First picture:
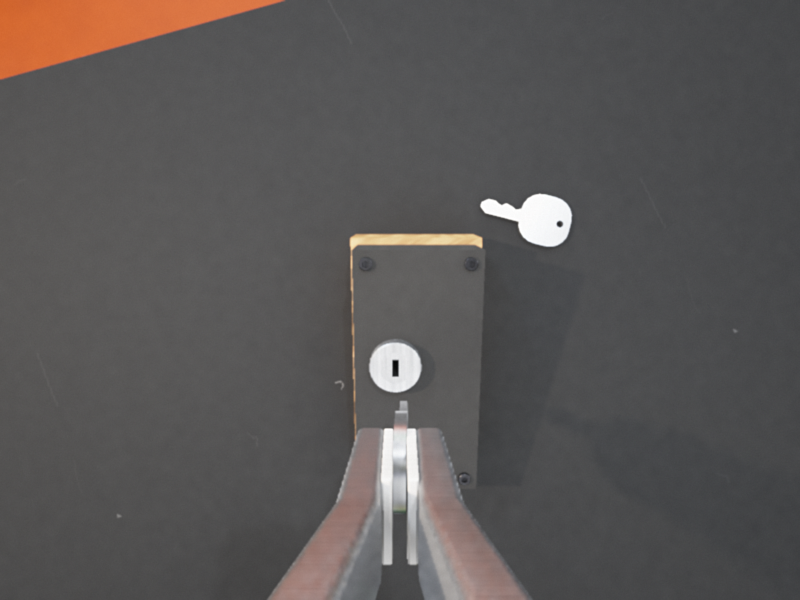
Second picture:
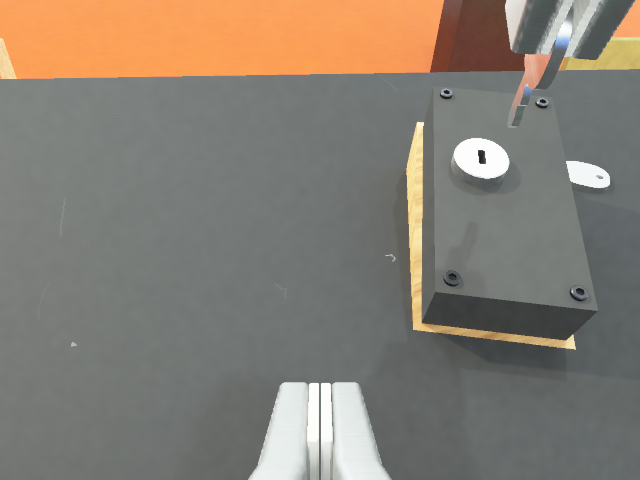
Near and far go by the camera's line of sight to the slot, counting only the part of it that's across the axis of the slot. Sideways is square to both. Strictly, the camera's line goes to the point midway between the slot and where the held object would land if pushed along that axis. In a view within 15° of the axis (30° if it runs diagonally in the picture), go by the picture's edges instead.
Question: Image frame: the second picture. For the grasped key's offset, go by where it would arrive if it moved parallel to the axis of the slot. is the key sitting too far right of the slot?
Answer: yes
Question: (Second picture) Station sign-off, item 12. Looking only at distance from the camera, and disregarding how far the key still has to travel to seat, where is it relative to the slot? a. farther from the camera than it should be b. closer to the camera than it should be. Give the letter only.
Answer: b
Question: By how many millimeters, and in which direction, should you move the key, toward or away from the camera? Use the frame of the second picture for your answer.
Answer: 4.6 mm away from the camera
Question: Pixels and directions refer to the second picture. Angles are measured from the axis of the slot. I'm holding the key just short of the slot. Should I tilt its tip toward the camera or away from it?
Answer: Toward the camera.
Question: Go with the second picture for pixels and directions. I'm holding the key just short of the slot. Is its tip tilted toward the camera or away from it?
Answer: Away from the camera.
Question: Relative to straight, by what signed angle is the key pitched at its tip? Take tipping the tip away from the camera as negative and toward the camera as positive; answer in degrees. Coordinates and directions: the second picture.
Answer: -2°
